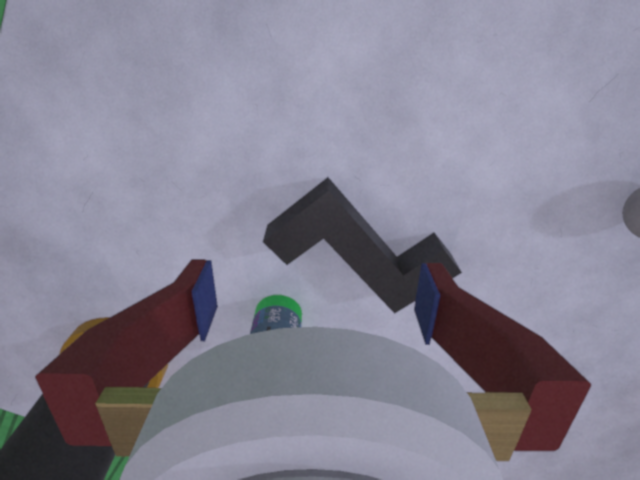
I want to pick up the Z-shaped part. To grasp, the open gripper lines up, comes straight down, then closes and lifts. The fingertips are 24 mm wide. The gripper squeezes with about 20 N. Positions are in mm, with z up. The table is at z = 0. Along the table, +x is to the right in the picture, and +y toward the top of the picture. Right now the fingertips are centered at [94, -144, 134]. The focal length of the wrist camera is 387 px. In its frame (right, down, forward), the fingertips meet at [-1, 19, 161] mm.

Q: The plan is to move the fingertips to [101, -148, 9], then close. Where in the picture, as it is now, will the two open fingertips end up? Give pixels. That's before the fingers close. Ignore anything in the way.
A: [267, 184] and [387, 186]

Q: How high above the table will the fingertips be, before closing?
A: 9 mm

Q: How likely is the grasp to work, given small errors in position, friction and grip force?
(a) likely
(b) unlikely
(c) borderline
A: b

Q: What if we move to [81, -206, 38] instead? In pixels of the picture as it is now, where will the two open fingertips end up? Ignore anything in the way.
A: [239, 276] and [358, 278]

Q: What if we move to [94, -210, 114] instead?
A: [239, 363] and [394, 365]

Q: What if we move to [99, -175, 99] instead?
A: [247, 293] and [405, 295]

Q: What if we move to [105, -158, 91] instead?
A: [258, 258] and [417, 260]

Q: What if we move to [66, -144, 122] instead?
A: [157, 268] and [347, 271]

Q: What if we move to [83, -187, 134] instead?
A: [203, 358] and [382, 361]

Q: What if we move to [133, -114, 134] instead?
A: [306, 218] and [527, 222]

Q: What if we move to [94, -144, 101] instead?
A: [230, 245] and [402, 248]
